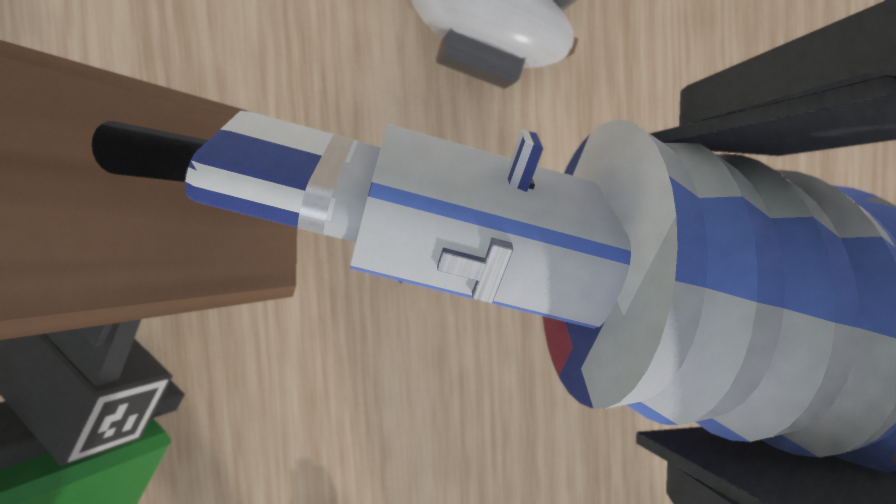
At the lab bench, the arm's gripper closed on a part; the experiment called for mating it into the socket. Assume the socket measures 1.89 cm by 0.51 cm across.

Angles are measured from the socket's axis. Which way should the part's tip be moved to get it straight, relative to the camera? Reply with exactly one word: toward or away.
away

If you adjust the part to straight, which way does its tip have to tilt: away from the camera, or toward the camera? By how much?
Away from the camera, 28 degrees

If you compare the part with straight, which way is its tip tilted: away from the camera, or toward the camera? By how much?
Toward the camera, 28 degrees

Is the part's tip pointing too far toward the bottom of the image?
No
